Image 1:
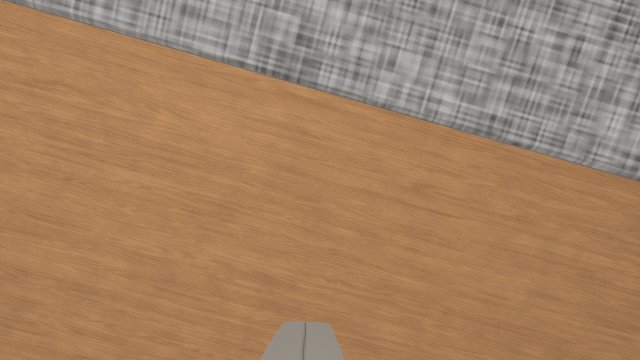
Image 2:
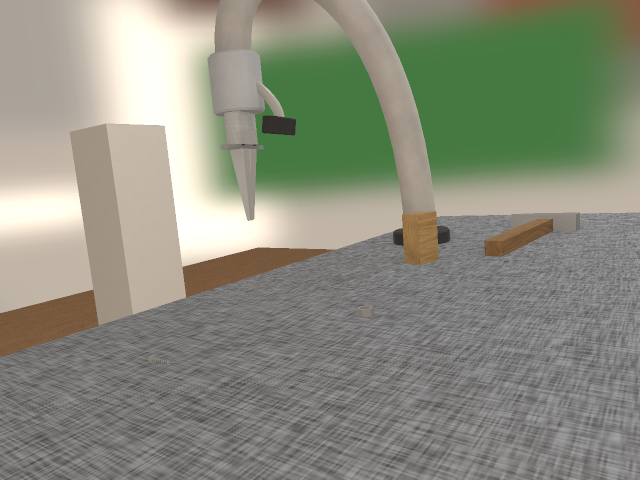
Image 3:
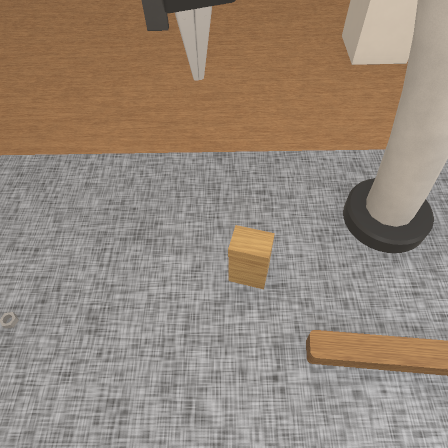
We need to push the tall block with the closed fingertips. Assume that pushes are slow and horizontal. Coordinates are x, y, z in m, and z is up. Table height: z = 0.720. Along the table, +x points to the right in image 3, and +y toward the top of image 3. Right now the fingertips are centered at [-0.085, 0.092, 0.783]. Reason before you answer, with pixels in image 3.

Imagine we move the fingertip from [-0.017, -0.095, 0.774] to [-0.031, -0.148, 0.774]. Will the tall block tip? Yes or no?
Center of mass: [250, 258]
Path: [262, 200] to [249, 247]
The push is 0.054 m up, and the edge of the base is 0.013 m past the center of mass.
Tipping takes table friction over about 0.2, and most tables have more.
Answer: Yes
